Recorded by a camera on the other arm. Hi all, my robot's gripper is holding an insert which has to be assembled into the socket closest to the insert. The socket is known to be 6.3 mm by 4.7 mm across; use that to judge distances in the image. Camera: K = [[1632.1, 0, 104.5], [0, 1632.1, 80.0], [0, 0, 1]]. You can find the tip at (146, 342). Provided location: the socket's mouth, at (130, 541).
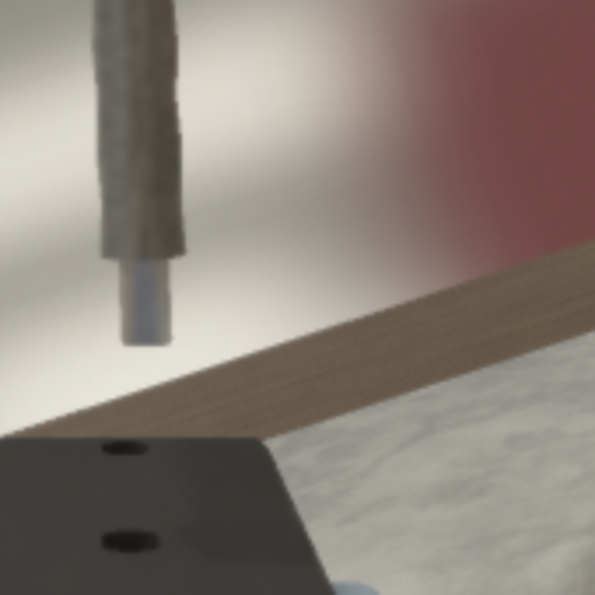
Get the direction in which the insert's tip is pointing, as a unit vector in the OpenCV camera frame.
[0.04, 1.00, -0.01]

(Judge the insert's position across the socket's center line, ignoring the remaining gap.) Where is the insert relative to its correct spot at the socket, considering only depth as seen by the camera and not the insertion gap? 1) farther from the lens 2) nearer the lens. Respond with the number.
1

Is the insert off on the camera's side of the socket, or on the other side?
the other side

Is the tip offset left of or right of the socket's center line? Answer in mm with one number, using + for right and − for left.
1

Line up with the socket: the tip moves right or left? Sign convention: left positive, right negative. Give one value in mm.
1

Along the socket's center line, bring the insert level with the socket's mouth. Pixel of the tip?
(146, 529)

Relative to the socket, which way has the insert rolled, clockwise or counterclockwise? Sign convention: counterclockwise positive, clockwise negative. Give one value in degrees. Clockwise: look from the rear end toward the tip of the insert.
1

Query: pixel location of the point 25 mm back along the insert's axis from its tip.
(134, 38)

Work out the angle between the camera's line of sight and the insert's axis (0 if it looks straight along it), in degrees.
81°

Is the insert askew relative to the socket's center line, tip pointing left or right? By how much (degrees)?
Right, 2°
